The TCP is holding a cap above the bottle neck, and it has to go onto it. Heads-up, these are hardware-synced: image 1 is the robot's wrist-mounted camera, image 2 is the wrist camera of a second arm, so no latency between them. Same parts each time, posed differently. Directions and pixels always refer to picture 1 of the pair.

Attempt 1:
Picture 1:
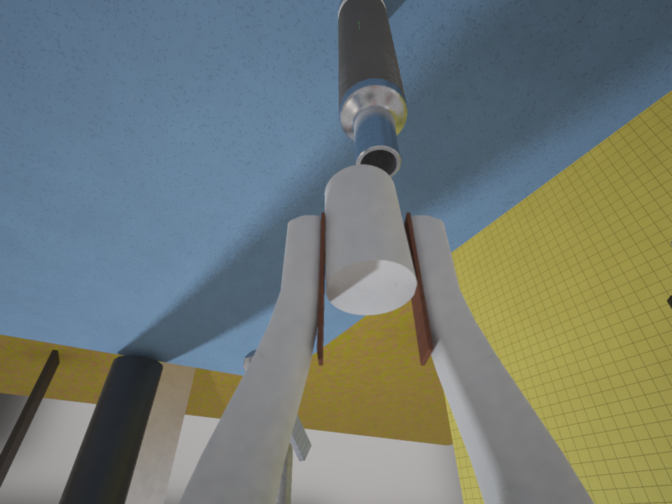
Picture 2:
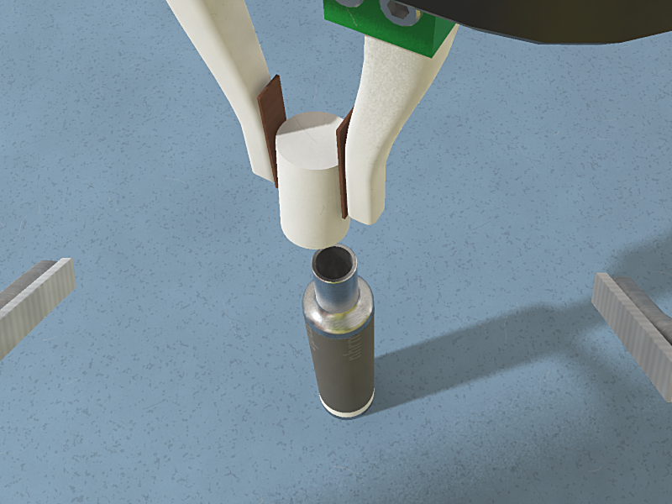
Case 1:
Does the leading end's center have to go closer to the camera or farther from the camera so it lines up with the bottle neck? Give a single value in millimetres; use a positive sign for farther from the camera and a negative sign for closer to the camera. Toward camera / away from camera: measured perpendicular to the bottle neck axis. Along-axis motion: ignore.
2.4
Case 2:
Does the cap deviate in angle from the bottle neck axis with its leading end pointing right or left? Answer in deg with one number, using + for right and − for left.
-2
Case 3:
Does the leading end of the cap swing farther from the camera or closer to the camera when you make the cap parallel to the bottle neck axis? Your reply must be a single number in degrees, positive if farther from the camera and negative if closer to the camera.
-5
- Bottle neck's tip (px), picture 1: (378,164)
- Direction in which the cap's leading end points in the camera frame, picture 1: [-0.03, -0.73, 0.68]

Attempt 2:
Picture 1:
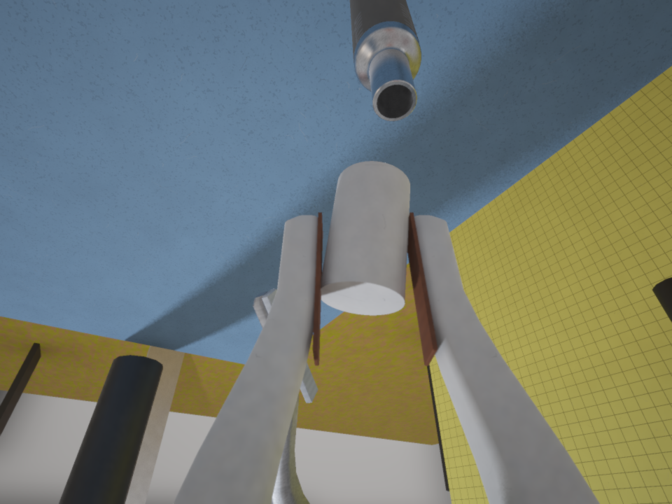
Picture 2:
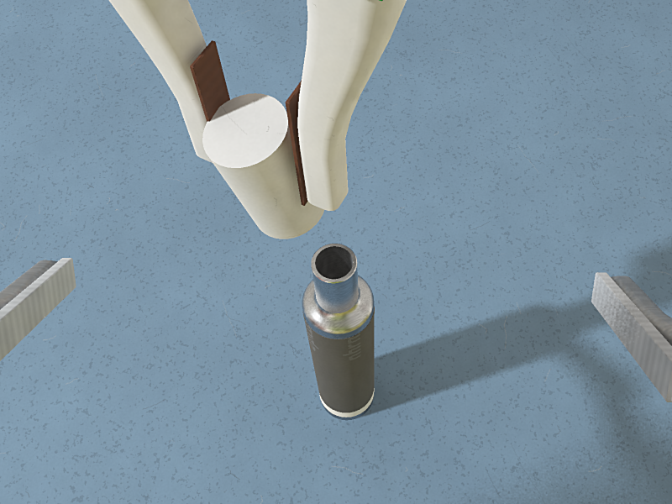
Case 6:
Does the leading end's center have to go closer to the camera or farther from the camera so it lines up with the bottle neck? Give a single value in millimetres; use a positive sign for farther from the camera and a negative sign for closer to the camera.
-3.2
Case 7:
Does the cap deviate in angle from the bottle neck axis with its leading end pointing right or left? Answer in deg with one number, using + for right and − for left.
9
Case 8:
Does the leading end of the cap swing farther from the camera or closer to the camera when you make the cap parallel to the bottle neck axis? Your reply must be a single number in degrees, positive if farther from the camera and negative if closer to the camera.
7
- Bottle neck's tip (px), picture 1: (394,102)
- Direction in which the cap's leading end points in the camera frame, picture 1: [0.14, -0.87, 0.48]

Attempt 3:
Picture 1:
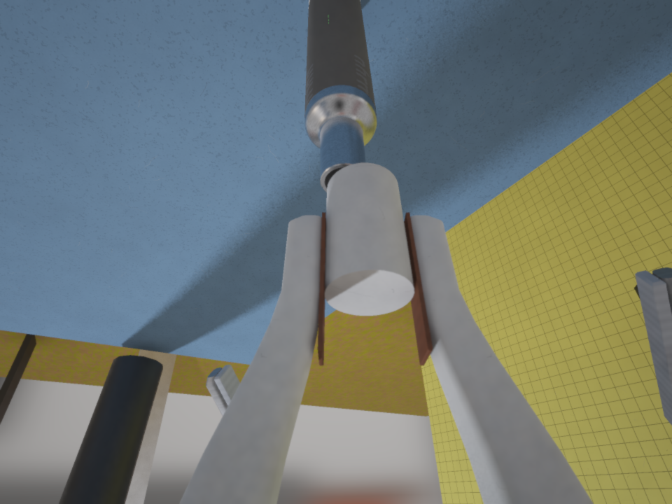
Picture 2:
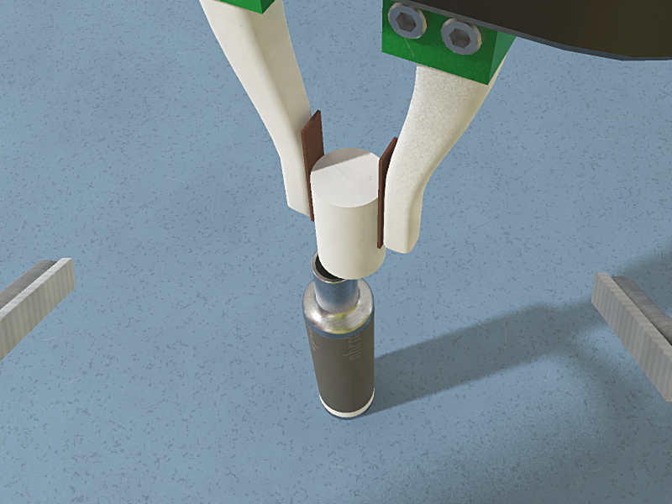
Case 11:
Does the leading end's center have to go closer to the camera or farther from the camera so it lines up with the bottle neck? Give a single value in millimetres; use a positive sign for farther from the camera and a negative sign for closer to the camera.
1.9
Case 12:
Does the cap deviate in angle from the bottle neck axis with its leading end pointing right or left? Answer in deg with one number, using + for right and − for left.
1
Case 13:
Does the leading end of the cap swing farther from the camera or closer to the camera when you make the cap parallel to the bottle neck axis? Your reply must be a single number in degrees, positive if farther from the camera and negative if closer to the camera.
-4
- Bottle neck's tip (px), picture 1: (343,181)
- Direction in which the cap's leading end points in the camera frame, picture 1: [0.00, -0.80, 0.61]

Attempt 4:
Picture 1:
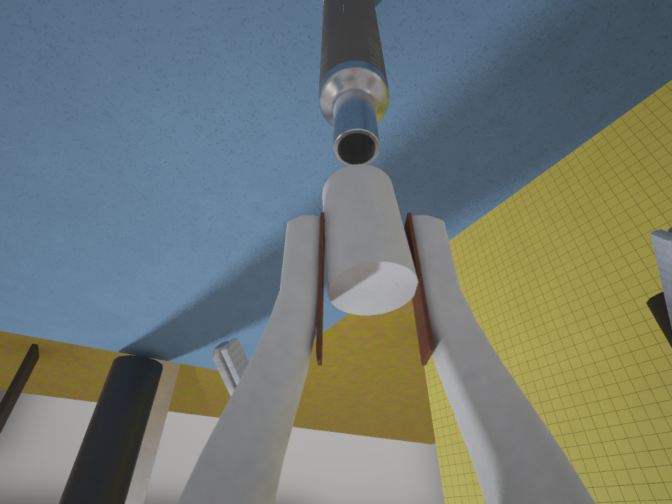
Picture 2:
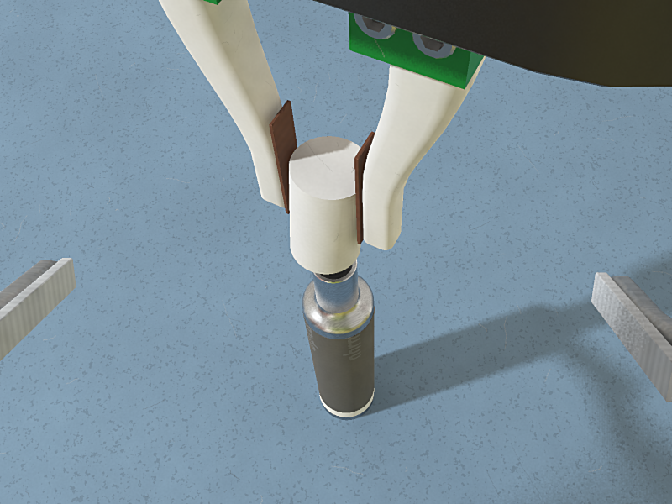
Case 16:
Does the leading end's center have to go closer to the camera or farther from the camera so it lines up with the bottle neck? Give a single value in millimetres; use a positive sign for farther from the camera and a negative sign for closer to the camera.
-2.8
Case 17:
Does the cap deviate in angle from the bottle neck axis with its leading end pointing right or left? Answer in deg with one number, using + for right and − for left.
-4
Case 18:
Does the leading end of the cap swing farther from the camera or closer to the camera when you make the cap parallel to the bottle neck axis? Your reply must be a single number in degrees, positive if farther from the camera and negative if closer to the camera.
-4
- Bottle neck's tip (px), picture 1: (356,149)
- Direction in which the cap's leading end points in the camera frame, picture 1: [-0.06, -0.74, 0.67]
